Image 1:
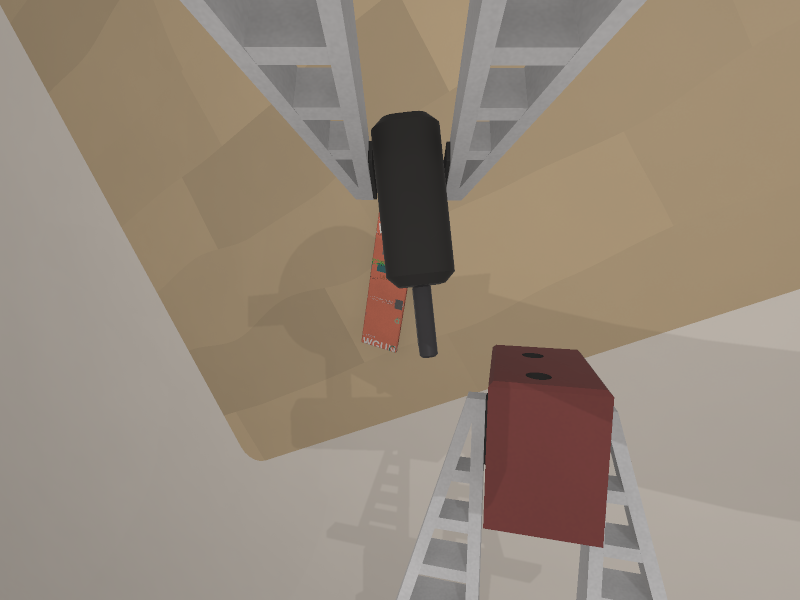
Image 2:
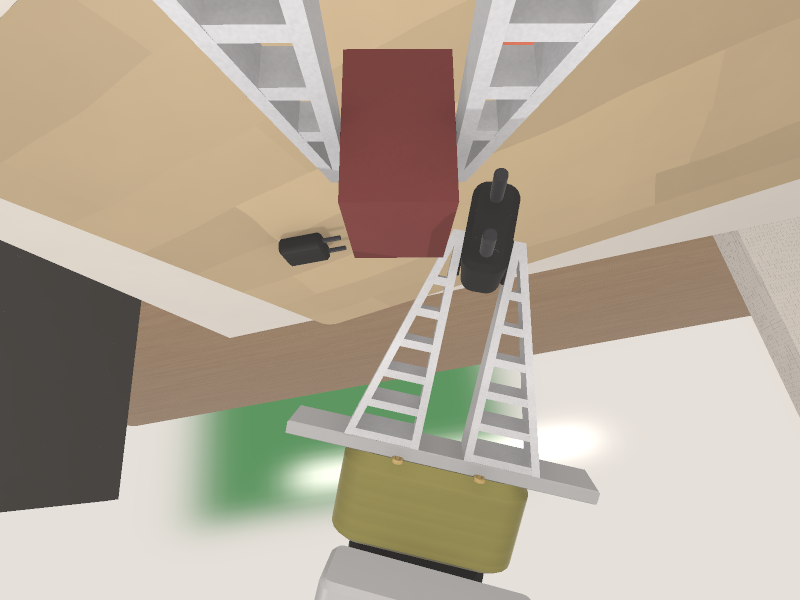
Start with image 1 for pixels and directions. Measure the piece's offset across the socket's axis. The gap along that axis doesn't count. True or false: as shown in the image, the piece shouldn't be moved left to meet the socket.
True
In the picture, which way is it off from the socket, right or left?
left
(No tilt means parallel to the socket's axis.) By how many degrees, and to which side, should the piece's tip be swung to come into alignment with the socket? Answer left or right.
8 degrees, left
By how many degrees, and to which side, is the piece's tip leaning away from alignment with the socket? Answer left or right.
8 degrees, right
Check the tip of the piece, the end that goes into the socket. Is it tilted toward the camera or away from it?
Toward the camera
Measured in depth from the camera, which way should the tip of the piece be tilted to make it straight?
Away from the camera
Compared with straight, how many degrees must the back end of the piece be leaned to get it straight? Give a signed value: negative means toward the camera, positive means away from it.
-5°
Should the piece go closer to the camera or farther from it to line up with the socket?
Closer
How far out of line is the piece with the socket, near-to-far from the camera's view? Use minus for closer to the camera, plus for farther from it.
+1.9 mm
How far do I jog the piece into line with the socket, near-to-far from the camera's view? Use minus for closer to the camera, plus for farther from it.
-1.9 mm
